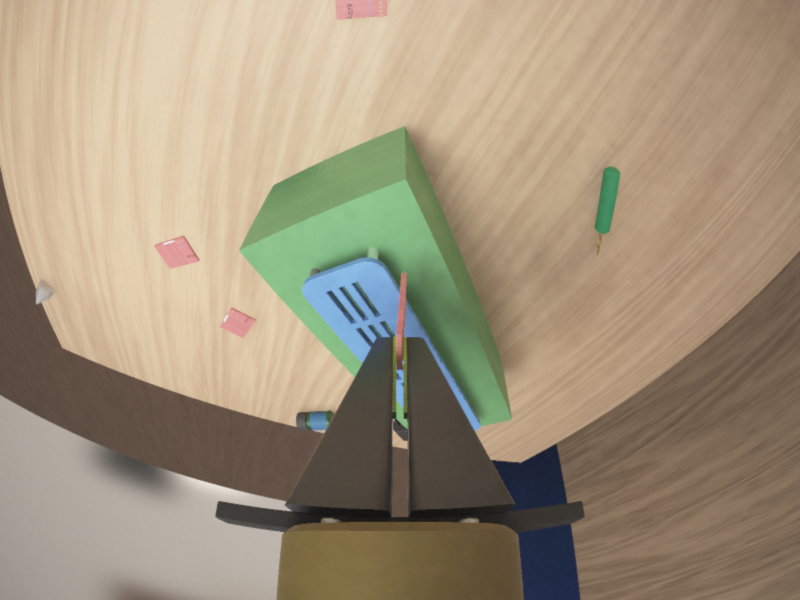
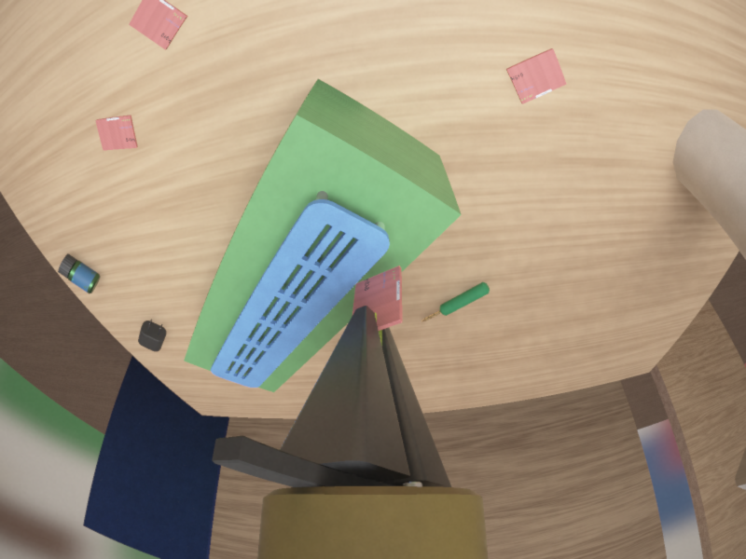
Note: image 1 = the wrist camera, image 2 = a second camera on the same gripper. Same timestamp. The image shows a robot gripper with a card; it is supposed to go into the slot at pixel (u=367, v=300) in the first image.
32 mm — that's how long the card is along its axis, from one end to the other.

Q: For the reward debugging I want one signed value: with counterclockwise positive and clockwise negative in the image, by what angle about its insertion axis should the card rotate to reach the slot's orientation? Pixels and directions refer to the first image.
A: 23°
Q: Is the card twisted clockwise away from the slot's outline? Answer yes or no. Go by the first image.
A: Yes
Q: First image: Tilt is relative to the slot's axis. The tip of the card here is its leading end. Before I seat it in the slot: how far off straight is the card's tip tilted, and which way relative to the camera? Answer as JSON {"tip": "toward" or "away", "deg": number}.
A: {"tip": "toward", "deg": 2}
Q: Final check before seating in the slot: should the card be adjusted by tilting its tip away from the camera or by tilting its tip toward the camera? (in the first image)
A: It should be adjusted by tilting its tip 2° away from the camera.
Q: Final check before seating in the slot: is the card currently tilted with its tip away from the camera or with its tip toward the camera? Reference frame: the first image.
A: It is tilted with its tip 2° toward the camera.
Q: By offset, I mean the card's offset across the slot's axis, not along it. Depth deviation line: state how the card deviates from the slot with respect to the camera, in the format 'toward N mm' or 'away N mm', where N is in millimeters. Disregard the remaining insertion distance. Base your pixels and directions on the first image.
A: toward 10.4 mm
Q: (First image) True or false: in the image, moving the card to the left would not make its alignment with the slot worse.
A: True
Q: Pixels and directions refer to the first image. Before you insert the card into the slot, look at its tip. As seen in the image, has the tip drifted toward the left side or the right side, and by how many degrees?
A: The right side, 3 degrees
